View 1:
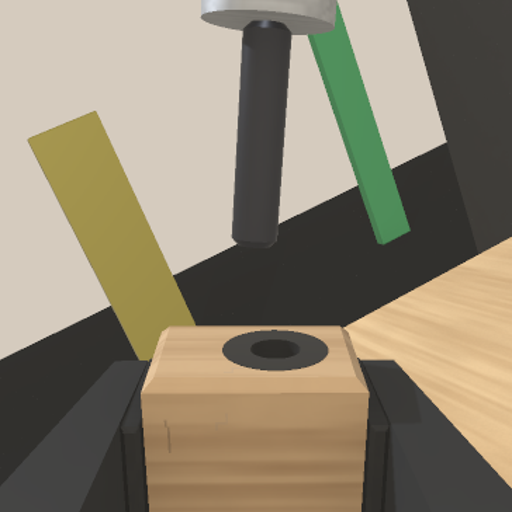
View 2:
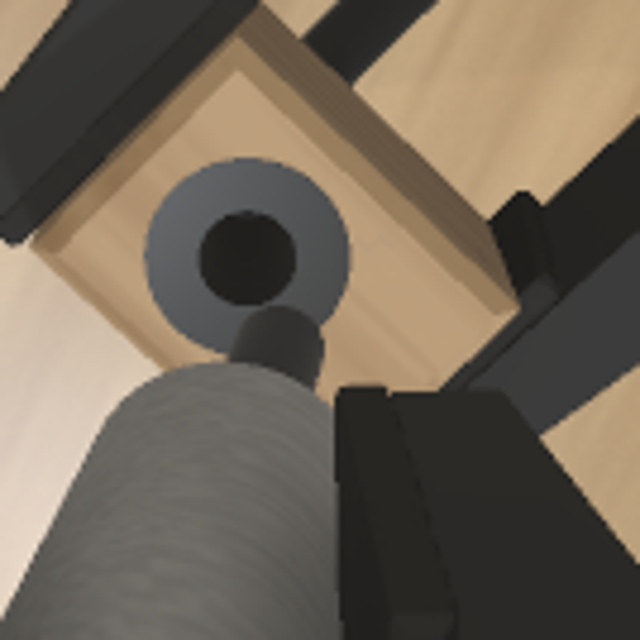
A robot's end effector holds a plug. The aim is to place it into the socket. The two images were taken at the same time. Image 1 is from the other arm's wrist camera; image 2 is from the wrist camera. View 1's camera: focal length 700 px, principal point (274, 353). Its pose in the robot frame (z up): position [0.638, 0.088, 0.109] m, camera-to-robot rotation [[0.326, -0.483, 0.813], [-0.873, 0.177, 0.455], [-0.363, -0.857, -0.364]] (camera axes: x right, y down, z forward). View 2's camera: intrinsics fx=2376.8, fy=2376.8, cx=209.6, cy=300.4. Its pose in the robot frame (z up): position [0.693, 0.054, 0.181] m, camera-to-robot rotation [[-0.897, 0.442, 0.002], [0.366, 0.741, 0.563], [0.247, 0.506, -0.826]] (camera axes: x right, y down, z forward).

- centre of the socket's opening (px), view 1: (275, 349)
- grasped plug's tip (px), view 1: (253, 245)
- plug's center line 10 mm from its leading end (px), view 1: (261, 126)
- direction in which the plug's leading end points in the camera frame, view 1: [-0.07, 0.96, 0.28]
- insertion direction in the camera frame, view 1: [-0.01, 0.92, 0.39]
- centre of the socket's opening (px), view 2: (247, 258)
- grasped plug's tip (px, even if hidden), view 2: (281, 344)
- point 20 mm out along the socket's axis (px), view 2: (246, 387)
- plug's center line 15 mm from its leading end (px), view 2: (237, 469)
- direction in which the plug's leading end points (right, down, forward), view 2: [0.14, -0.30, 0.94]
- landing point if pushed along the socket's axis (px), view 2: (279, 284)
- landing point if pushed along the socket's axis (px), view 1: (254, 349)

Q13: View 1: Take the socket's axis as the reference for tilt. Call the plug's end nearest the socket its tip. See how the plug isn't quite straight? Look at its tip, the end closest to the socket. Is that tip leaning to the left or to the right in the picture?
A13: Left

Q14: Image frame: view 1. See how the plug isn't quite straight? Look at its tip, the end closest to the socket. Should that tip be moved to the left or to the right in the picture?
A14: Right

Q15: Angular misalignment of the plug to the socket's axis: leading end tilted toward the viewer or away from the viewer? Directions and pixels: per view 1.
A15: toward

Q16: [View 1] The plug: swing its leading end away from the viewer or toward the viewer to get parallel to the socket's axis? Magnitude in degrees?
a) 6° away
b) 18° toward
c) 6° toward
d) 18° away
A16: a

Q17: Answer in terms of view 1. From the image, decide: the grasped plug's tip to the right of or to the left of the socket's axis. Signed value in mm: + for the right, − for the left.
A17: -2.0

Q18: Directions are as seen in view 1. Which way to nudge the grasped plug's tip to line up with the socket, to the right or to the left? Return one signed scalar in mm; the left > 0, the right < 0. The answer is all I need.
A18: -2.0

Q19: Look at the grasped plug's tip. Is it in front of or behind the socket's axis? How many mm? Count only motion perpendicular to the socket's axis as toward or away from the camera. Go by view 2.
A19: 1.3 mm behind
